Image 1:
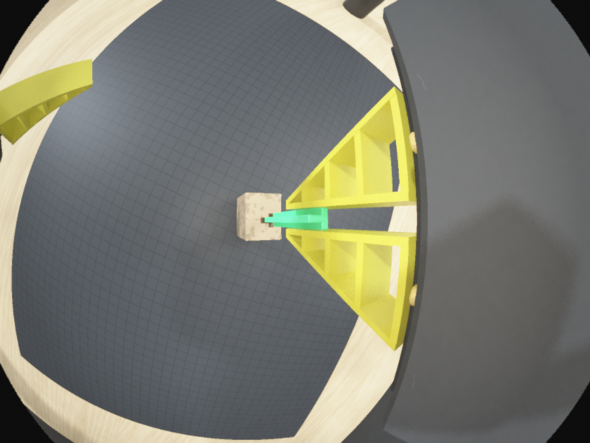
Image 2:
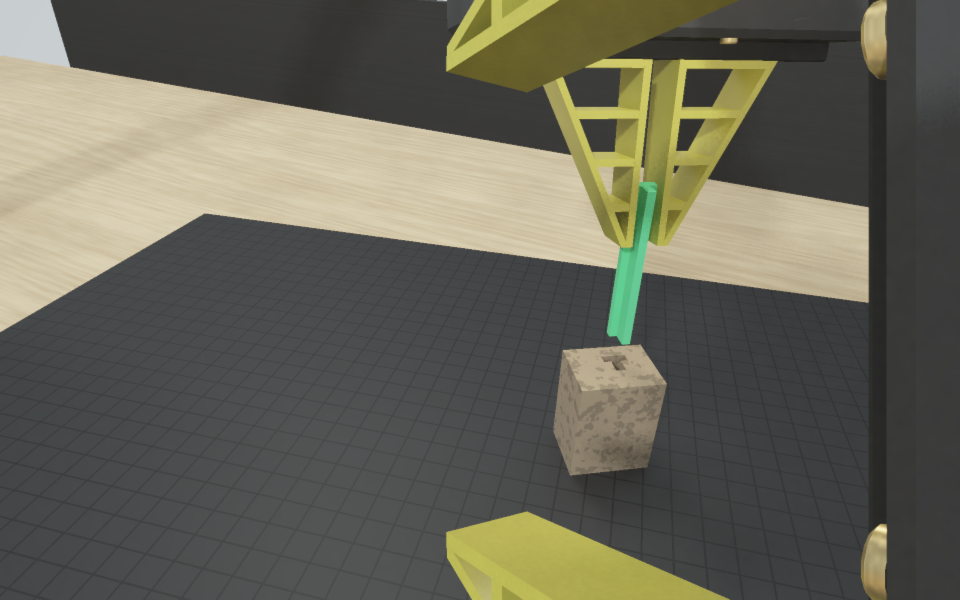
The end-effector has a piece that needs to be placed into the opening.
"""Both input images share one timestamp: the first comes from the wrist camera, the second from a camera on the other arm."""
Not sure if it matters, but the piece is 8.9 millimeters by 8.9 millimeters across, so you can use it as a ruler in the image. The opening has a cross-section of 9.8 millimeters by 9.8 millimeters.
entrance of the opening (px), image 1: (267, 220)
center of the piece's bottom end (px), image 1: (270, 219)
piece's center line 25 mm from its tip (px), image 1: (284, 219)
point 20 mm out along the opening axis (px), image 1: (276, 220)
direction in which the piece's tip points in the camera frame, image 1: [-0.43, 0.01, 0.90]
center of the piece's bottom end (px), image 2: (621, 338)
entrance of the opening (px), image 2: (617, 361)
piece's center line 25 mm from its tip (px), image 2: (631, 281)
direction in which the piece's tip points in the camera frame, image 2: [-0.03, 0.86, 0.51]
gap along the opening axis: 12 mm
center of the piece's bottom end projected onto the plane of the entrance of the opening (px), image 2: (617, 363)
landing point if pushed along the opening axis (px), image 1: (265, 219)
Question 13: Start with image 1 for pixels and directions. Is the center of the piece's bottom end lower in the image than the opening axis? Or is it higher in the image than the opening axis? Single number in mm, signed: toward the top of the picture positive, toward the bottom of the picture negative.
0
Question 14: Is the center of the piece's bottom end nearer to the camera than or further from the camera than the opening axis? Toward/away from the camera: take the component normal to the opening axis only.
nearer
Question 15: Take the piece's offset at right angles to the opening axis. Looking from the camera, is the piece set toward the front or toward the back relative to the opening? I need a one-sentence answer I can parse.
It is set toward the front.
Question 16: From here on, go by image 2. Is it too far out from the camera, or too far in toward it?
Too far in toward the camera, 1 mm.
